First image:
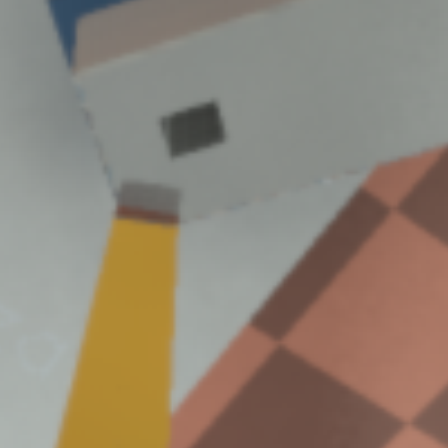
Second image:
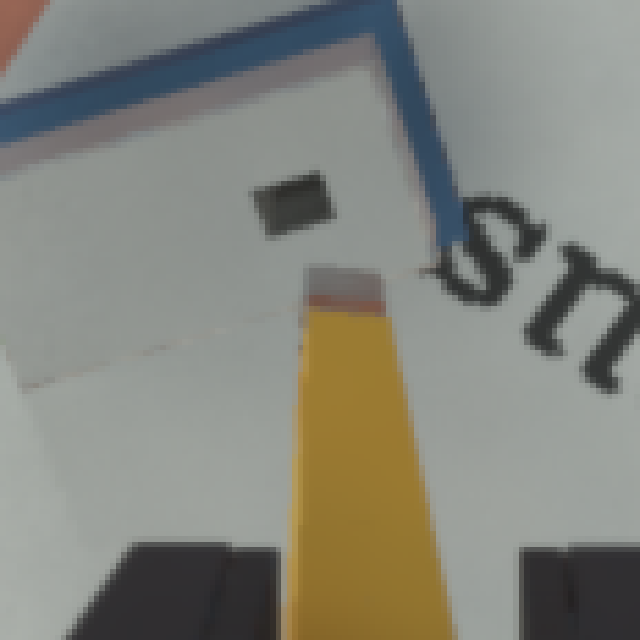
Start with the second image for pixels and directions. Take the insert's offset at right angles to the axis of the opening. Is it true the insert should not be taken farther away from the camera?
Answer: Yes

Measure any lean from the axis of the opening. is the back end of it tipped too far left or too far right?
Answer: right

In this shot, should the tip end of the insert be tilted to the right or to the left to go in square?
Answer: It should be tilted to the right.

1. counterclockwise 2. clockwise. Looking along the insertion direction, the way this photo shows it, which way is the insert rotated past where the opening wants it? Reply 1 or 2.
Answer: 2

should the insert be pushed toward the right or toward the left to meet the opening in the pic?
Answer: toward the left

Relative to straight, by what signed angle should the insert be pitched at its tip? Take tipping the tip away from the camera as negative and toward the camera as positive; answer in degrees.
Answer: -4.3°
